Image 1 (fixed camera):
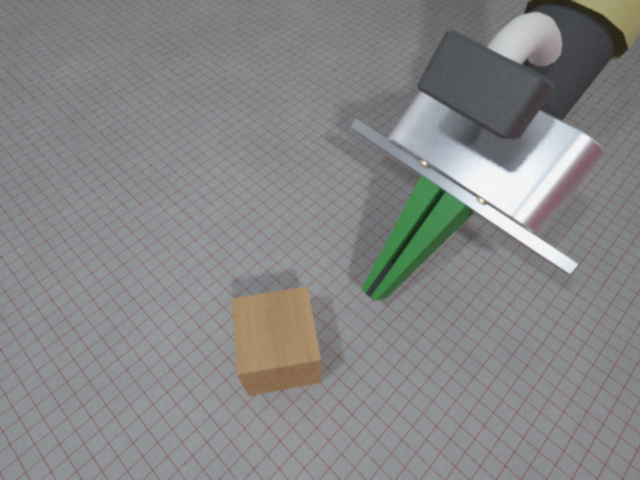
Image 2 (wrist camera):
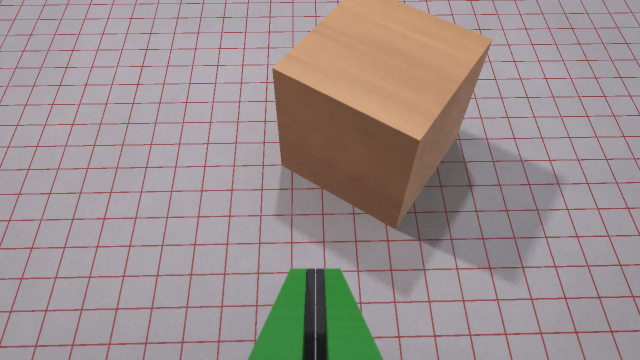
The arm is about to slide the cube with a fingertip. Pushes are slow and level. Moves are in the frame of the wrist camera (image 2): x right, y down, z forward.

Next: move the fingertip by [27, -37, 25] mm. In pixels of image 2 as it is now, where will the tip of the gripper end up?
[419, 139]

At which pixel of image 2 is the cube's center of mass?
[377, 108]

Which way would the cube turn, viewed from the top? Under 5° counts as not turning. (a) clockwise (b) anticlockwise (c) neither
b
